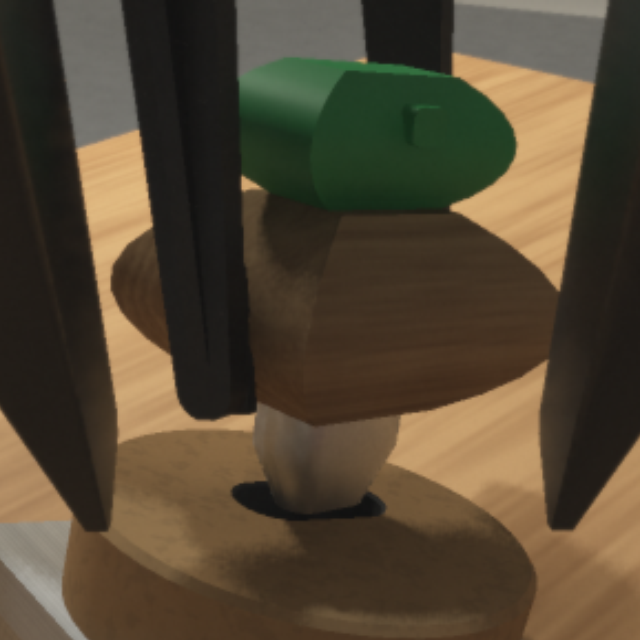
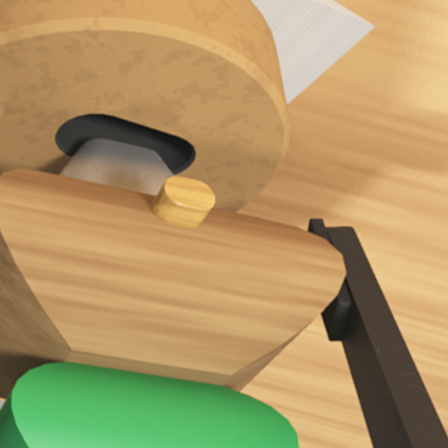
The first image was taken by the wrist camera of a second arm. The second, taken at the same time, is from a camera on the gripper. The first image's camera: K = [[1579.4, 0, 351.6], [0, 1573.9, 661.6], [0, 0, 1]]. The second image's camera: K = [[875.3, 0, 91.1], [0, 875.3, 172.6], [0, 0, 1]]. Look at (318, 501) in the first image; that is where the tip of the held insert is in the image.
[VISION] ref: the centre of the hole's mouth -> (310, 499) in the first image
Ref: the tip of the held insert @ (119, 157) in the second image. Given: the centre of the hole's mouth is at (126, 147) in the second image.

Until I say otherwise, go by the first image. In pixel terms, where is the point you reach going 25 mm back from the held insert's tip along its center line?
(337, 355)
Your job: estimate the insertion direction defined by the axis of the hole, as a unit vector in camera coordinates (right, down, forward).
[-0.23, 0.87, 0.45]
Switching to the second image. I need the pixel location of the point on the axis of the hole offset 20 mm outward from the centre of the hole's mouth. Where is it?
(131, 237)
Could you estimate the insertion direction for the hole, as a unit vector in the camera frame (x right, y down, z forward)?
[-0.02, -0.83, 0.56]
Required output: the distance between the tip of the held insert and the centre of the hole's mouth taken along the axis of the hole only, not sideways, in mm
0.8
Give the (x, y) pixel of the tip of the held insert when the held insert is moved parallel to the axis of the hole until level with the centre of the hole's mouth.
(119, 154)
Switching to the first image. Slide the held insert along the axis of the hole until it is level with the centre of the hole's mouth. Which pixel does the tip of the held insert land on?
(317, 505)
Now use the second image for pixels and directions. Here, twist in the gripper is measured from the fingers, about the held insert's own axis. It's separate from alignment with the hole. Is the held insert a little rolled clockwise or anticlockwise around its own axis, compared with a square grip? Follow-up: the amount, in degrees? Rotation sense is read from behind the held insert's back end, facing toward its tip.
19 degrees clockwise
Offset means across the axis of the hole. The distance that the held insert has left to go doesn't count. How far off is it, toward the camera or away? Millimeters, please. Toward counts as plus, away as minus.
-2.0 mm
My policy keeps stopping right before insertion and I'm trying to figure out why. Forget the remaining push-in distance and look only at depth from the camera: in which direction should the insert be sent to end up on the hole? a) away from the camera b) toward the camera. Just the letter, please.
b
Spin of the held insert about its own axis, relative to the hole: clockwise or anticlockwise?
anticlockwise
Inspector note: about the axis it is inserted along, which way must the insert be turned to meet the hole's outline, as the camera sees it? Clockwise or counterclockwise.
clockwise
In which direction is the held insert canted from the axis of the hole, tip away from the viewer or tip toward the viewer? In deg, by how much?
6 degrees away
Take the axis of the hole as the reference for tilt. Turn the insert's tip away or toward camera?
toward
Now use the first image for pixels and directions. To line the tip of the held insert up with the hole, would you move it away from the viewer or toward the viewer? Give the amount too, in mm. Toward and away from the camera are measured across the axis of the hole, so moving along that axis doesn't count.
2.1 mm away
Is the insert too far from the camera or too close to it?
Too close to the camera, by 2.1 mm.
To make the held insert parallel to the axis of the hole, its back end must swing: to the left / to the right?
right
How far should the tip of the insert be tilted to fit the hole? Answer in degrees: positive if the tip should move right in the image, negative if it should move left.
-6°
